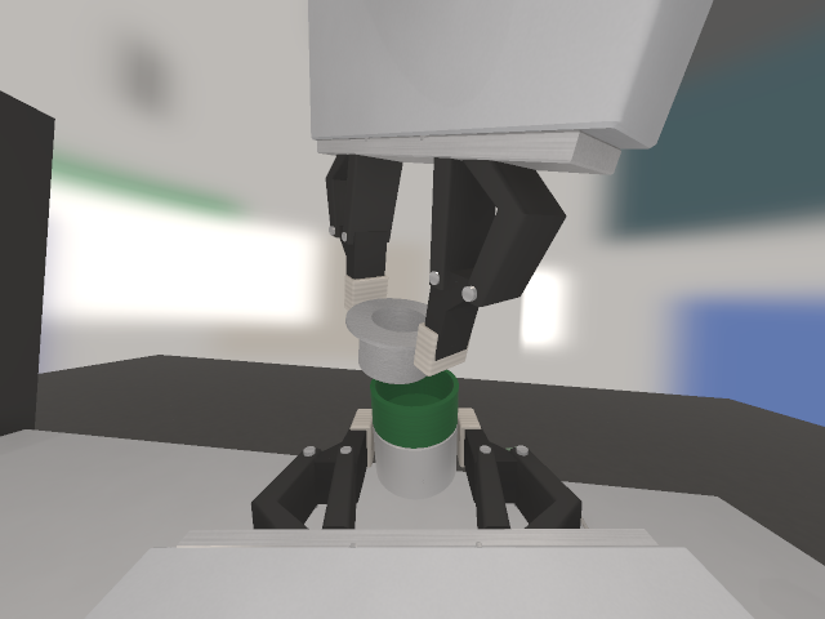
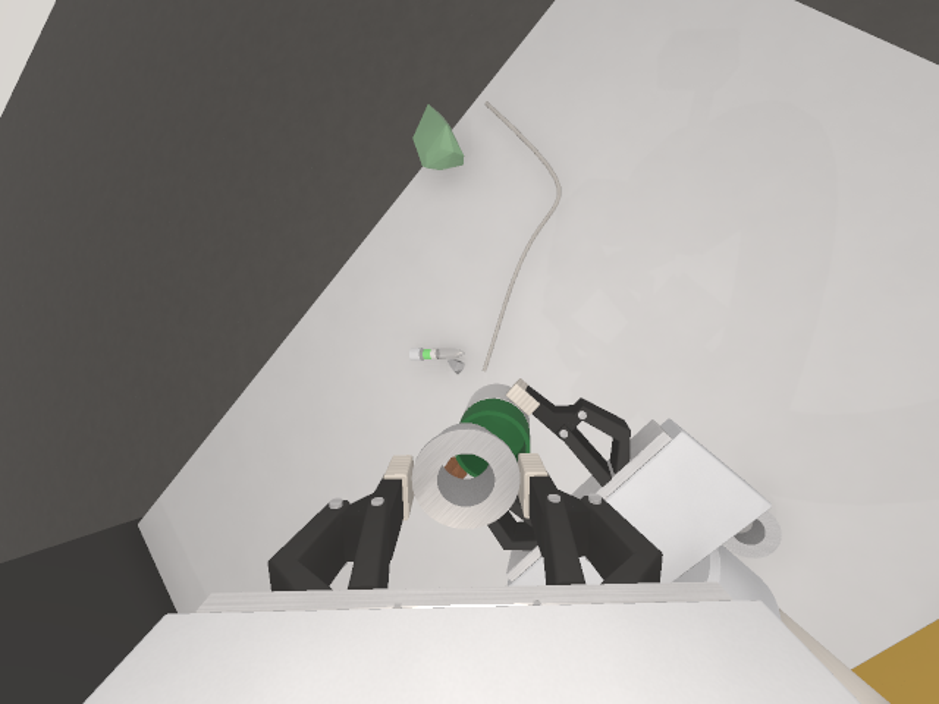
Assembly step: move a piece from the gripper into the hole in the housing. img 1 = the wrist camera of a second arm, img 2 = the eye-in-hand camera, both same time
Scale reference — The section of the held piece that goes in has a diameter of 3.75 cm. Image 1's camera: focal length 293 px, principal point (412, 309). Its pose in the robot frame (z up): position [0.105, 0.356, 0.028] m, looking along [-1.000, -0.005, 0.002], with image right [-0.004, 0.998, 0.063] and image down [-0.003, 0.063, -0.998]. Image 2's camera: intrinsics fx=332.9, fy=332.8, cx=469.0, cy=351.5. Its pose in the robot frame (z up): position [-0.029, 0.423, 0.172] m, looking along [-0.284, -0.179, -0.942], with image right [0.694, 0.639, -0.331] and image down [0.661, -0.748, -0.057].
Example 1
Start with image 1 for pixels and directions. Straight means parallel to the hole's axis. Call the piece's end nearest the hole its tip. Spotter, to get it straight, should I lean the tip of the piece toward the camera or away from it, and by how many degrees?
Toward the camera, 7°

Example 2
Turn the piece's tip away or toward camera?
toward

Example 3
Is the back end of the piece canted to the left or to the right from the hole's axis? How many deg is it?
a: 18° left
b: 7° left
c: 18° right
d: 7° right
d

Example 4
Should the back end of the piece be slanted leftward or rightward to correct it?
It should be slanted leftward.

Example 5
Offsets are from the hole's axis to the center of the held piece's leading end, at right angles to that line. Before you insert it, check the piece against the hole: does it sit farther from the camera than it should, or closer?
Farther

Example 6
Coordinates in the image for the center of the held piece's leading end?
(395, 360)

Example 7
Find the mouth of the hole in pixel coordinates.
(414, 382)

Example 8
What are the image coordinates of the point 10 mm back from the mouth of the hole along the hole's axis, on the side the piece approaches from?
(413, 364)

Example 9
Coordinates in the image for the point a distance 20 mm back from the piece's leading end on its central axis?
(399, 325)

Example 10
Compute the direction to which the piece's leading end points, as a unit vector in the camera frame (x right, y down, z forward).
[-0.11, 0.91, 0.40]

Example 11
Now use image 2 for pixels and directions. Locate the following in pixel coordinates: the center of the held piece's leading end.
(465, 455)

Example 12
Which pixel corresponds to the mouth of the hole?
(490, 447)

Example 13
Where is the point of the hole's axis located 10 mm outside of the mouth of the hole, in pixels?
(489, 456)

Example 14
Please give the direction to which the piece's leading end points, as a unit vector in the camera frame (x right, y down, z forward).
[-0.02, -0.17, 0.98]

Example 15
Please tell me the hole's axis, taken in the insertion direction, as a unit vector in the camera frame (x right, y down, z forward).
[0.16, -0.21, 0.97]

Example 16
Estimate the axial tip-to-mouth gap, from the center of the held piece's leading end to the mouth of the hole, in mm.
7.6 mm

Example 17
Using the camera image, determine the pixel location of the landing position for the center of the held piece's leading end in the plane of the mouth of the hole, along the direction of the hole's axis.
(468, 449)

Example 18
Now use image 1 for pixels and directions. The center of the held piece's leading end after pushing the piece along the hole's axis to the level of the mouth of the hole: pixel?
(396, 373)

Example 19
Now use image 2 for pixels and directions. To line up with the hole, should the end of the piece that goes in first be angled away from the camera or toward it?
toward
